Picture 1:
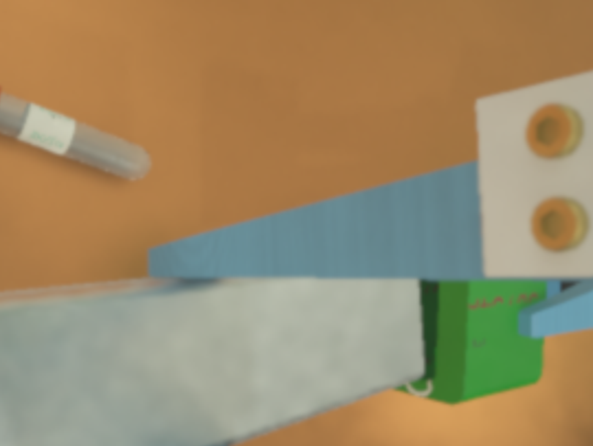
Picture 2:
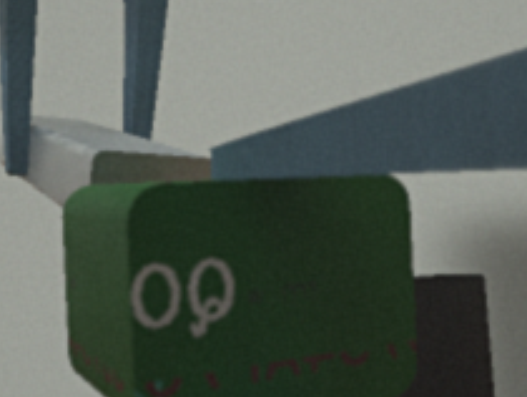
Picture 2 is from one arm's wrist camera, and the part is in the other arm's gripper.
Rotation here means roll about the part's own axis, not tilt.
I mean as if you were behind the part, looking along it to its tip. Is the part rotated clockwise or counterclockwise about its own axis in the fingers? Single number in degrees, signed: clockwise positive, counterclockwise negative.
0
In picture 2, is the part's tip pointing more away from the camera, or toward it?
Toward
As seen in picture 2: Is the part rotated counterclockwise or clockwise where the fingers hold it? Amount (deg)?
0 degrees
